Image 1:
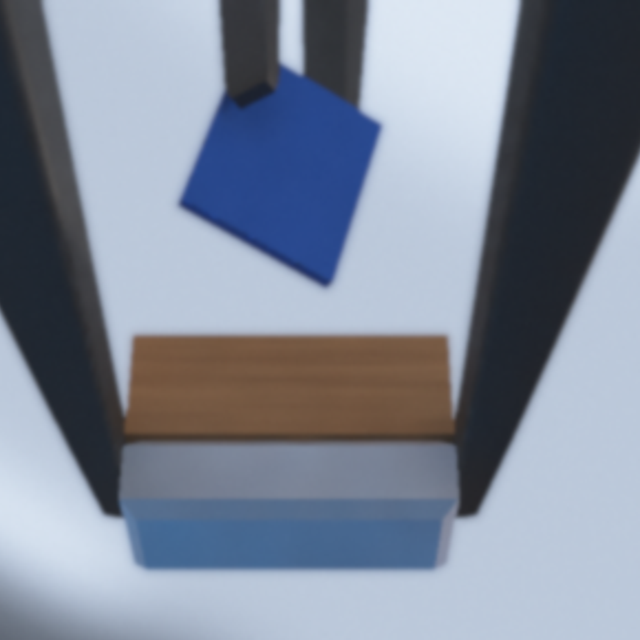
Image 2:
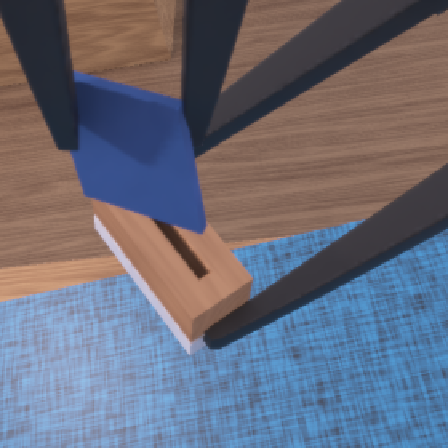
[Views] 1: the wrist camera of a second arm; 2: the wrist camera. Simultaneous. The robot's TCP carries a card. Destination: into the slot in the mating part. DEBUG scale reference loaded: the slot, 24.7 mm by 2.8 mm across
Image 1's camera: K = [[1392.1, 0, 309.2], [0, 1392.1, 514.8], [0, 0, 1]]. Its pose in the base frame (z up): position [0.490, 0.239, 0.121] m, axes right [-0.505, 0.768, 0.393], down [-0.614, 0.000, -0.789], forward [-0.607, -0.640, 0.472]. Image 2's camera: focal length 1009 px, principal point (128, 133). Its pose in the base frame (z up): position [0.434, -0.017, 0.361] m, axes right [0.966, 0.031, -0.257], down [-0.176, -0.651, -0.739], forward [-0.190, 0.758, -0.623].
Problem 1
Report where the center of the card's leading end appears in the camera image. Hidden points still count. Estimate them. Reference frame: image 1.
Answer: (255, 245)
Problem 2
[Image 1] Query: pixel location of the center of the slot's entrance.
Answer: (291, 373)
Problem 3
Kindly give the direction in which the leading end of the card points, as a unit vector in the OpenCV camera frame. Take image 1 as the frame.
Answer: [-0.25, 0.84, -0.49]
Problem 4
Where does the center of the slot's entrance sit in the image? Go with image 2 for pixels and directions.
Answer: (169, 229)
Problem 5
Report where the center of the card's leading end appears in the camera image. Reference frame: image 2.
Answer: (144, 211)
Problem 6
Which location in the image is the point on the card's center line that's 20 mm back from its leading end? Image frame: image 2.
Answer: (125, 136)
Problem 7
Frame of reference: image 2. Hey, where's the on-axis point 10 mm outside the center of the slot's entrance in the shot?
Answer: (169, 208)
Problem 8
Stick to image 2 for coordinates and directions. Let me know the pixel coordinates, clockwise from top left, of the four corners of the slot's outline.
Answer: (129, 190), (140, 183), (210, 271), (199, 279)
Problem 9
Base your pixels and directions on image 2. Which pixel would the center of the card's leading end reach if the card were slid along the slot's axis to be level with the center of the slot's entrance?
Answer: (146, 273)
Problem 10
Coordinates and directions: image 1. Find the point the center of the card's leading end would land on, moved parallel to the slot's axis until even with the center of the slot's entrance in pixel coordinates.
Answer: (251, 416)
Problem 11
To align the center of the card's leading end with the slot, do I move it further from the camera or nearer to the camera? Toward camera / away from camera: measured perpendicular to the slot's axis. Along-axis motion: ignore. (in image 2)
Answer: Further
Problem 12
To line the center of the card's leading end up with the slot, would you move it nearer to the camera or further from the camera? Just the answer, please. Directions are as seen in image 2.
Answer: Further
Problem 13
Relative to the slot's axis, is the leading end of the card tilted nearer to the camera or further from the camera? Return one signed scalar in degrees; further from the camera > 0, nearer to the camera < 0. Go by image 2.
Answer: -12
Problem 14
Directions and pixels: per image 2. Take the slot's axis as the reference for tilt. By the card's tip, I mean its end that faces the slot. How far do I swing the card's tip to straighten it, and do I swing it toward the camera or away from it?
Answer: 12°, away from the camera
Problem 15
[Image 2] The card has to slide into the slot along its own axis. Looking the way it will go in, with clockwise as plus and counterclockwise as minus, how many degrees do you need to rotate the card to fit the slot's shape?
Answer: +28°
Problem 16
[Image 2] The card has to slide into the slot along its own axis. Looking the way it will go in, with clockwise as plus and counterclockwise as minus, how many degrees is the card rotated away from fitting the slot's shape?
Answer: -28°
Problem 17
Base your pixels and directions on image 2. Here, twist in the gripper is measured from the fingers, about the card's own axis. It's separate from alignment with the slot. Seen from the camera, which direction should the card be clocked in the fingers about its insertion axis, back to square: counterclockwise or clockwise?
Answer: counterclockwise
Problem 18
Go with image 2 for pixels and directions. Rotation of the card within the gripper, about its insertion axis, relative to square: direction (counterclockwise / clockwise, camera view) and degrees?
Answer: clockwise, 29°
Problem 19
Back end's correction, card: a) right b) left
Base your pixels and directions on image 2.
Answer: a
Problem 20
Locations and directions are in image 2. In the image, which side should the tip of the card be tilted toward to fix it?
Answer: Left
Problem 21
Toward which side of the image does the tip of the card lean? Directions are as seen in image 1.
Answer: Left
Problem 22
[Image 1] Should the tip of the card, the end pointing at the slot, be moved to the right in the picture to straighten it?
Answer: Yes
